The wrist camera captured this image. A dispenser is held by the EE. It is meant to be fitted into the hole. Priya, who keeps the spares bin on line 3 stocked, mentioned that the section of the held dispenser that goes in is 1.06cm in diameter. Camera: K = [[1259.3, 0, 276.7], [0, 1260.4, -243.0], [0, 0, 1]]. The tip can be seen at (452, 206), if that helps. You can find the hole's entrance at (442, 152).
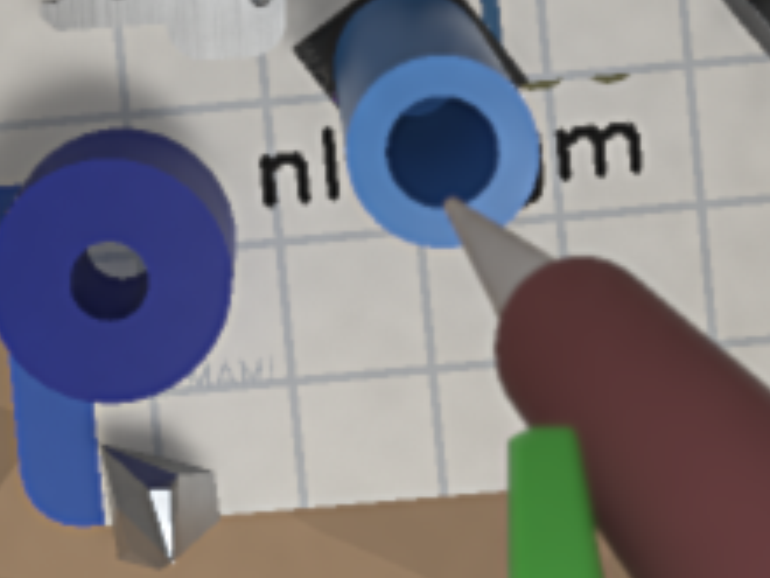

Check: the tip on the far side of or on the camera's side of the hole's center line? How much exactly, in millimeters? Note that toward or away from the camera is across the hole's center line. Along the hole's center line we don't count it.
Camera's side, 1.9 mm

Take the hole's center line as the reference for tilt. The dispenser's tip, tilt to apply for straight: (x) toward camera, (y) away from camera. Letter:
x

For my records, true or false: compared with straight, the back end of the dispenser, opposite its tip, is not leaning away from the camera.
True

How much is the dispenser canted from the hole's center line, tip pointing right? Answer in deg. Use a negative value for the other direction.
-8

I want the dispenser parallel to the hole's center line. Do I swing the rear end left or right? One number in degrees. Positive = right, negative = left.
-8

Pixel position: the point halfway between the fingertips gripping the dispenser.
(701, 451)

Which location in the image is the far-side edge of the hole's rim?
(461, 205)

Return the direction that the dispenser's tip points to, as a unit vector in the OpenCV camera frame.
[-0.11, 0.08, 0.99]

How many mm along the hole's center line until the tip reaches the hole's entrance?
24.7 mm

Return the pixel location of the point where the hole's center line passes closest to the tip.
(466, 218)

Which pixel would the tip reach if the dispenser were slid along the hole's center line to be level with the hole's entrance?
(430, 142)

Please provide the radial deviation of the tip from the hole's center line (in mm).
2.3 mm
